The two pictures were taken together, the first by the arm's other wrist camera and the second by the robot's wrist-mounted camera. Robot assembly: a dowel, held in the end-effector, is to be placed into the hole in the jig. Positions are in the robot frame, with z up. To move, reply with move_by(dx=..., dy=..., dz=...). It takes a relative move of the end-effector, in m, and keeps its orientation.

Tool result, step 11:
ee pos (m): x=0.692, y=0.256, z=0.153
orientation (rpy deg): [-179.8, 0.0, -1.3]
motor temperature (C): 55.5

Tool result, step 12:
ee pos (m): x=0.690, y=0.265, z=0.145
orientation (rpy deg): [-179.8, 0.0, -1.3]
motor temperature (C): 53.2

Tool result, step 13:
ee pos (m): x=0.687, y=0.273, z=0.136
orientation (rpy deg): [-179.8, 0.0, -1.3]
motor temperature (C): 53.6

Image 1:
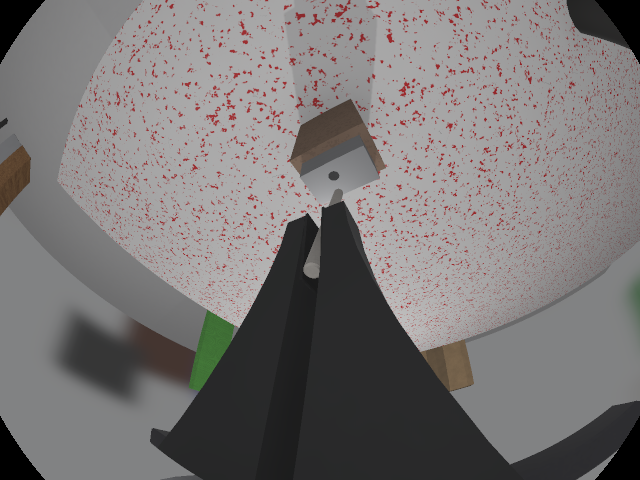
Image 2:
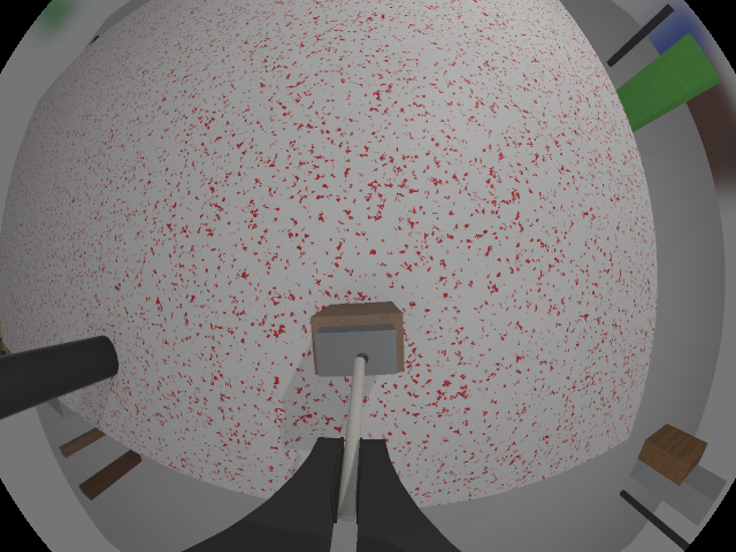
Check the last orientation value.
[-179.8, 0.0, -1.3]
